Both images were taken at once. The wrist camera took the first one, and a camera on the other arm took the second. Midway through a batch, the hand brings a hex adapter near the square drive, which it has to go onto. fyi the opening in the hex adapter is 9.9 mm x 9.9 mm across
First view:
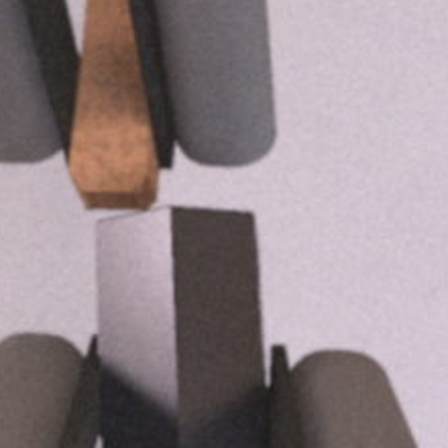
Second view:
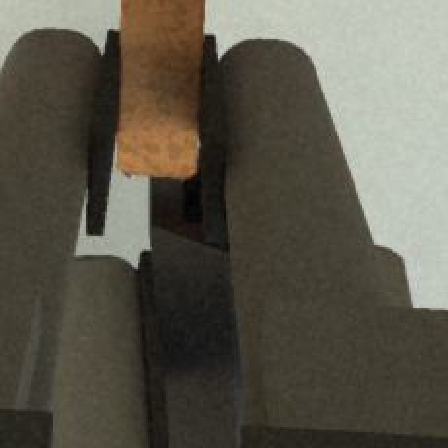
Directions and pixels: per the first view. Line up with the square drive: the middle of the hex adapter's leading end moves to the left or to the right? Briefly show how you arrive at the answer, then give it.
Leading end at [178, 226], square drive at [112, 201]
Gap along the axis ≈ 3.3 mm
Pushed straight on, it lands at [180, 199]
Its miss has a component of 67.4 px to the right
Scale that way ≈ 8.49 px/mm
Offset = 67.4 / 8.49 = 7.9 mm
So: Left
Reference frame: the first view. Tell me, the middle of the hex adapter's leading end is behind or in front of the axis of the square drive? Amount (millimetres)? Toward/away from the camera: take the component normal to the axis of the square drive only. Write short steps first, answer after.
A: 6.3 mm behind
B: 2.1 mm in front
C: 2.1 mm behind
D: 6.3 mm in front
The first view: leading end at [178, 226], square drive at [112, 201]
The second view: leading end at [222, 193], square drive at [156, 162]
Let g be the gap along the axis, d the offset away from the first view's camera, and s the offset to the right in the first view
s ≈ 7.9 mm
In the first view it looks 2.2 mm out along the axis: 0.93 g + 0.36 d - 0.01 s = 2.2
In the second view it looks 3.2 mm out along the axis: 0.84 g - 0.54 d - 0.09 s = 3.2
Solving: g = 3.3 mm, d = -2.1 mm
So: B
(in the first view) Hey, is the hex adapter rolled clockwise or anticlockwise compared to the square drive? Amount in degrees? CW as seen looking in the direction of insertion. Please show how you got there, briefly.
Across its leading end, its midline runs from [101, 230] to [256, 221]
Matched to the square drive, that would run from [101, 231] to [256, 221]
So it's rolled about 2° clockwise
So: Clockwise, 2 deg
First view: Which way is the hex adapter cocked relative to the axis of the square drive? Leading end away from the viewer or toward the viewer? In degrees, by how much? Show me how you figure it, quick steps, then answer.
If it were straight, the hex adapter would be seen about 69° from end-on
It's seen about 77° from end-on
Its rear end leans 77 - 69 = 8° away from the viewer, so its leading end points toward the viewer
So: Toward, 8 deg
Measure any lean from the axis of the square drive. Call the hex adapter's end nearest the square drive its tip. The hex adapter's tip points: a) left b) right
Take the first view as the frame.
a
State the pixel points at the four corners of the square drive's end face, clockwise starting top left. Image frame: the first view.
[74, 188], [140, 189], [149, 213], [85, 212]
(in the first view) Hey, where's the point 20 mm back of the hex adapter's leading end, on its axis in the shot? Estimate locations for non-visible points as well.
[185, 399]
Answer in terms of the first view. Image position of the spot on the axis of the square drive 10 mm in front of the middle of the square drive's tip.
[105, 281]
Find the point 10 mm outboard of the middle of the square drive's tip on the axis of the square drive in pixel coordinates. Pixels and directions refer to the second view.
[153, 231]
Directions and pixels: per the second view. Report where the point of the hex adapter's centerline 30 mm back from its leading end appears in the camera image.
[232, 367]
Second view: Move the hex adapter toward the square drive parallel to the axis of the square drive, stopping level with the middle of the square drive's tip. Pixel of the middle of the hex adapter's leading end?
[224, 169]
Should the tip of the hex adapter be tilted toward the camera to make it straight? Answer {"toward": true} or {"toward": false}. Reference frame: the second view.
{"toward": false}
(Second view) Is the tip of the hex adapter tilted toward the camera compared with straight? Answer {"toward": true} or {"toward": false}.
{"toward": true}
